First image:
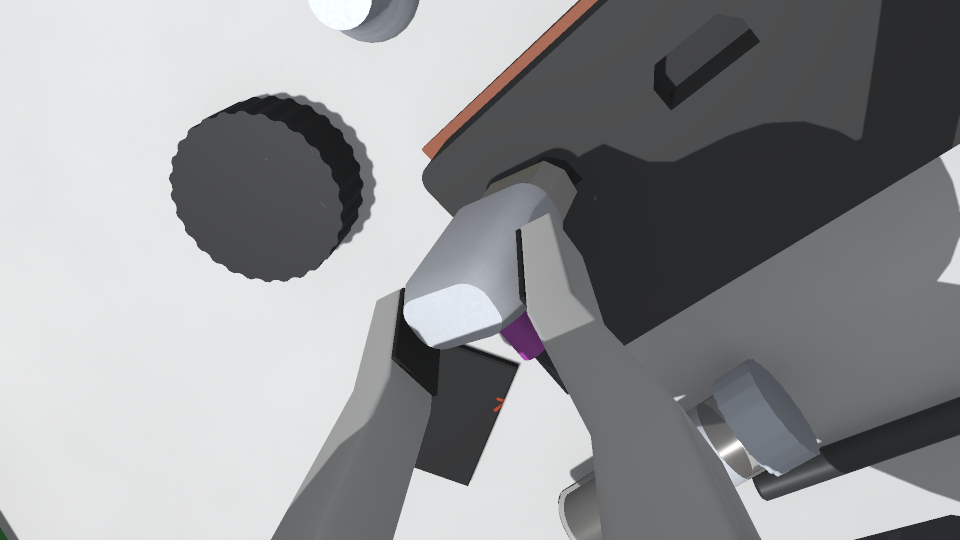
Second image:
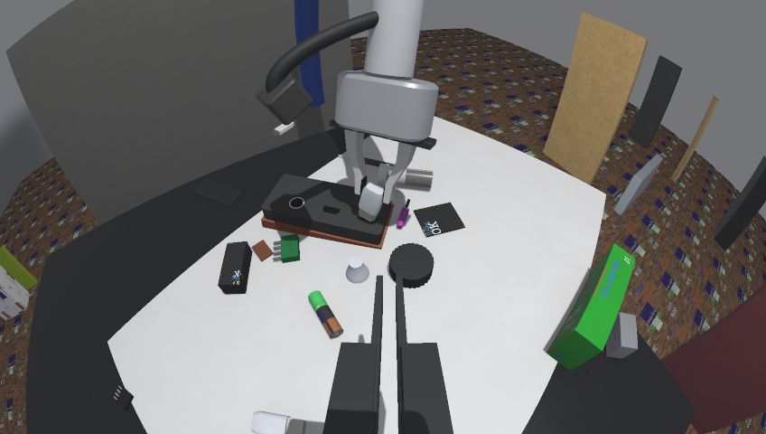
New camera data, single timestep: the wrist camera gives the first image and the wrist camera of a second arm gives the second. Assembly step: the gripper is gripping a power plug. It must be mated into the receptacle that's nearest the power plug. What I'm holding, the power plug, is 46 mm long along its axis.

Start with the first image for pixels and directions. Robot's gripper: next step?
Tilt the power plug's back end 6.1° to the right and 9.3° nearer to the camera, pivoting on its tip. Turn it 12.1° anticlockwise, as seen from its back end. Move the power plug 1.4 mm to the right and 2.2 mm further from the camera. Then guide it straight in.
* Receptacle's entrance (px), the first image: (534, 190)
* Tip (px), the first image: (527, 189)
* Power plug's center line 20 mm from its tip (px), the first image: (499, 237)
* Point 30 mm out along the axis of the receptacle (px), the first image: (513, 250)
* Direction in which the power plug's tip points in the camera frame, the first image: [0.34, -0.57, 0.74]
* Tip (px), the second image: (366, 216)
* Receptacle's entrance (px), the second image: (367, 218)
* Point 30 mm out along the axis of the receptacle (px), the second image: (368, 199)
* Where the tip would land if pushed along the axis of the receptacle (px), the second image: (366, 219)
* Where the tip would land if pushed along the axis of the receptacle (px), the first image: (531, 180)
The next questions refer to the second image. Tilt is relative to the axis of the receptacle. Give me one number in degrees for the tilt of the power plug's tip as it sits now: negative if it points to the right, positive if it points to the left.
+10.6°
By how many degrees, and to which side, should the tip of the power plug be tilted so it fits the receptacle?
10.6° to the right
